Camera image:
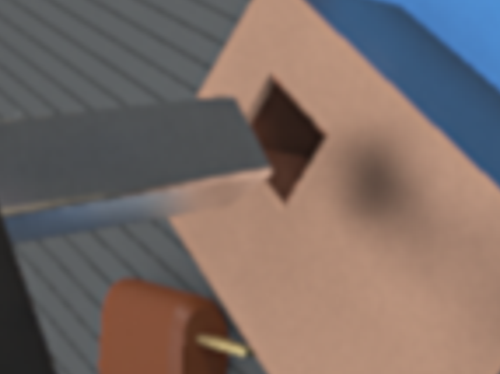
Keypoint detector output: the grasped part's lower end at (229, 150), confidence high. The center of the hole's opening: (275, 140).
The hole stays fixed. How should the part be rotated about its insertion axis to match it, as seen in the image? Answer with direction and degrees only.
counterclockwise 23 degrees
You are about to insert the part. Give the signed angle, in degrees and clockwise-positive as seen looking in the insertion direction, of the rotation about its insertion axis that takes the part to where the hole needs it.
-23°
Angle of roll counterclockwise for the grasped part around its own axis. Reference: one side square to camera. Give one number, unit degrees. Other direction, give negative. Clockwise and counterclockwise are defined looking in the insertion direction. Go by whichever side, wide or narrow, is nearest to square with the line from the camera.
+20
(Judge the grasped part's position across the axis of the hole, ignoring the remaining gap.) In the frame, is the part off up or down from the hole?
down
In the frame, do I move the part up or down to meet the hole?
up
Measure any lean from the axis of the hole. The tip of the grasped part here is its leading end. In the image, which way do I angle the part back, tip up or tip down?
Tip down
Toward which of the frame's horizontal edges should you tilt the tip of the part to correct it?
Toward the bottom edge
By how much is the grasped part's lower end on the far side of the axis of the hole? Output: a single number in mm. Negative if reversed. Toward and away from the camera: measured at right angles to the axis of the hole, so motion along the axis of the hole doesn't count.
-4.9
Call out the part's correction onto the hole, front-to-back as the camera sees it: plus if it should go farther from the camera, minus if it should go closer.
+4.9 mm
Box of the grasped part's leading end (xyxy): [189, 92, 273, 208]
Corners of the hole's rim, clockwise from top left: (271, 79), (321, 136), (280, 204), (233, 143)
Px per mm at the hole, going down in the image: 8.0
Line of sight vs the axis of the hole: 44°
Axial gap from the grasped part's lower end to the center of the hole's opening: 12.6 mm
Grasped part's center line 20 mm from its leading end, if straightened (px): (99, 126)
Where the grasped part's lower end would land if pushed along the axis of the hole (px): (303, 164)
